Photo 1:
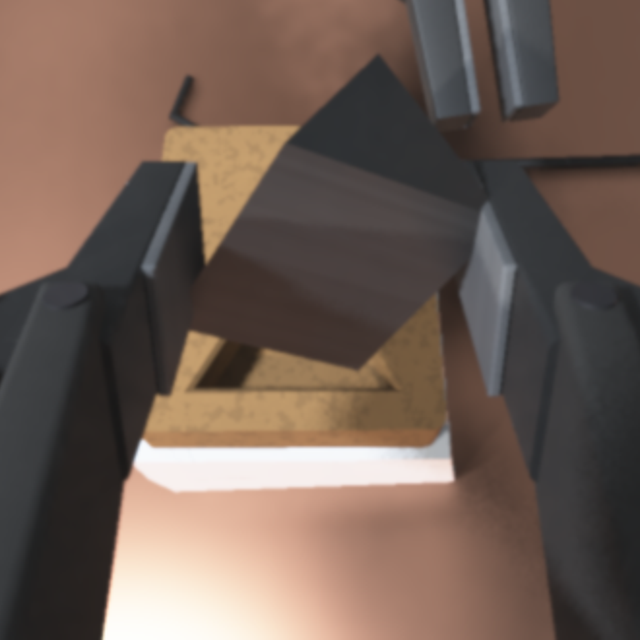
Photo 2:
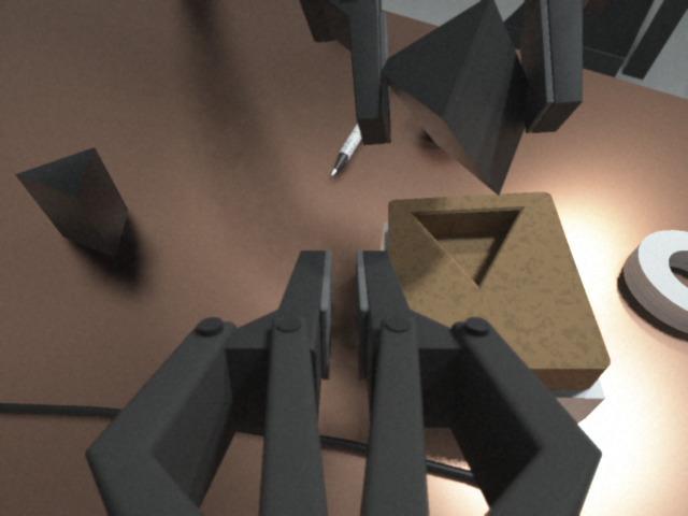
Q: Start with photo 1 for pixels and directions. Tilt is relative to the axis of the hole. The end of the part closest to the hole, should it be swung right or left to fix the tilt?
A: It should be swung right.
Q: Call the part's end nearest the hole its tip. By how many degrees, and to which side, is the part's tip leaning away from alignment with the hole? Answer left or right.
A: 30 degrees, left
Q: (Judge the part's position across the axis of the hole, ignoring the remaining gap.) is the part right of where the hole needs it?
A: no
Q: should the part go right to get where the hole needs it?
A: yes
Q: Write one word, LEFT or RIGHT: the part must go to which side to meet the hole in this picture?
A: RIGHT
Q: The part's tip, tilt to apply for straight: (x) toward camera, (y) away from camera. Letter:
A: y
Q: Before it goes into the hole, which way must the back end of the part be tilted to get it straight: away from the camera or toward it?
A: The back end must be tilted 10° toward the camera.
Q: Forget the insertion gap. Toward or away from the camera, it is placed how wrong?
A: Too much toward the camera
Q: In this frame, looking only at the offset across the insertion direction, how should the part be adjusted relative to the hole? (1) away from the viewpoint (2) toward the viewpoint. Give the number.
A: 1
